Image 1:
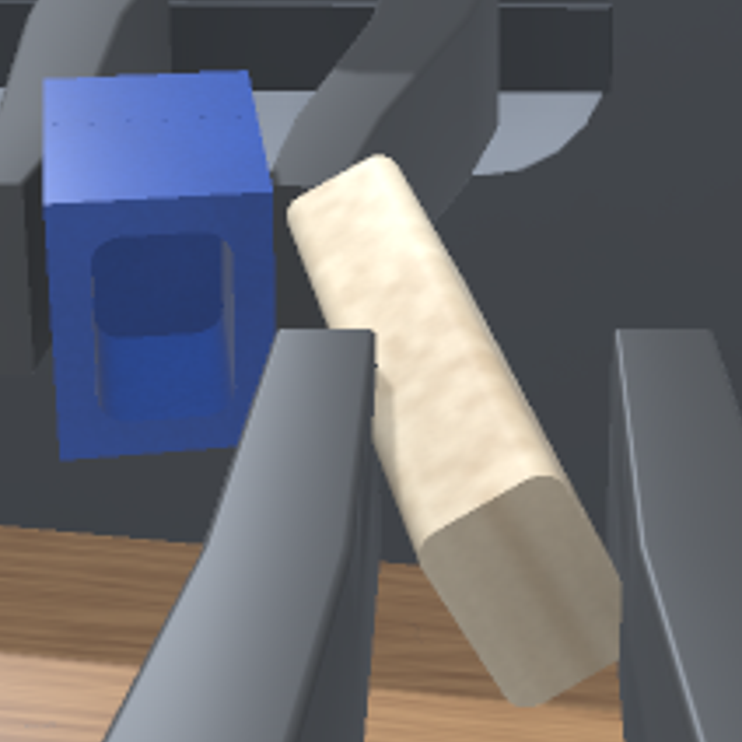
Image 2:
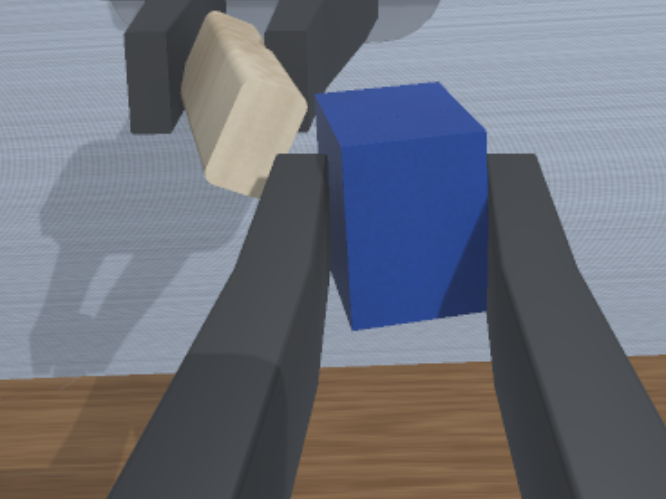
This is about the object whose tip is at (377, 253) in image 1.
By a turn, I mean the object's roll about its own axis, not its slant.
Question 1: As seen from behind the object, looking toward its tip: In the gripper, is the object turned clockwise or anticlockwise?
Anticlockwise
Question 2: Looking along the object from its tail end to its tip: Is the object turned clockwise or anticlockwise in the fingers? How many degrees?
Anticlockwise, 25.5°
